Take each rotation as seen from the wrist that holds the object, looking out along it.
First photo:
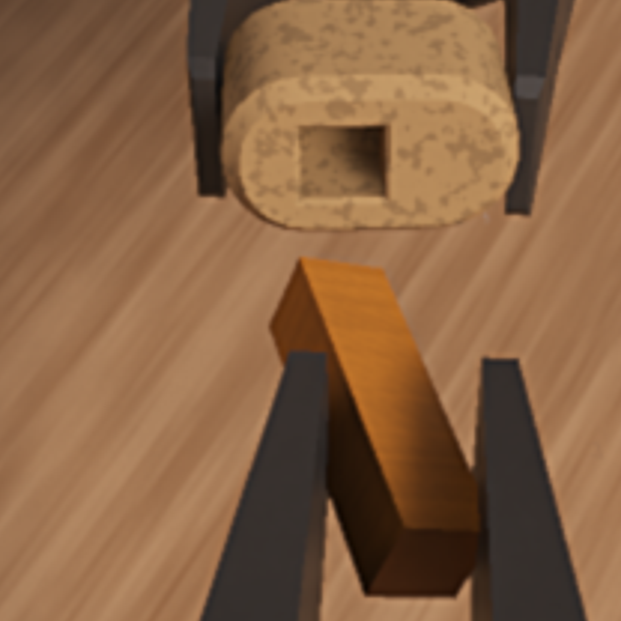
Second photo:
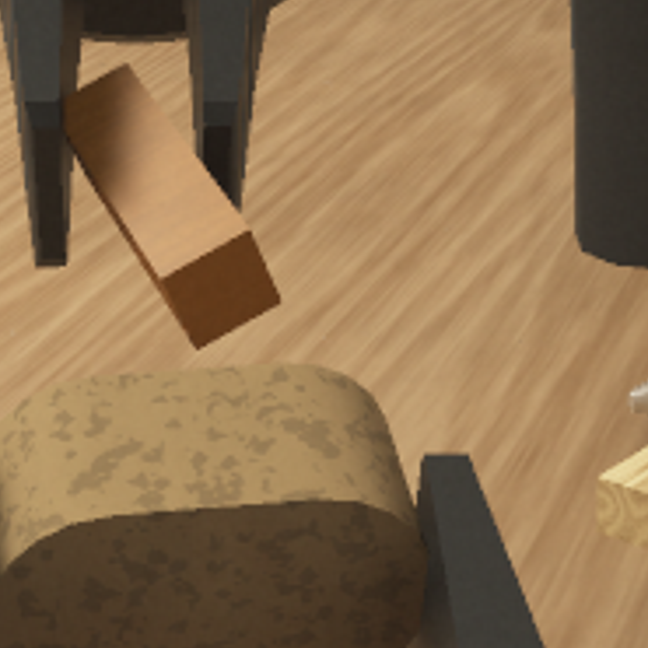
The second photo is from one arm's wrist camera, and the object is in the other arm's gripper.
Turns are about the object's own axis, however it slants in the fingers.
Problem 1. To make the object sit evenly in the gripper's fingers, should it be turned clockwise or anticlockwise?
Anticlockwise
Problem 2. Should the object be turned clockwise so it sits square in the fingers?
No
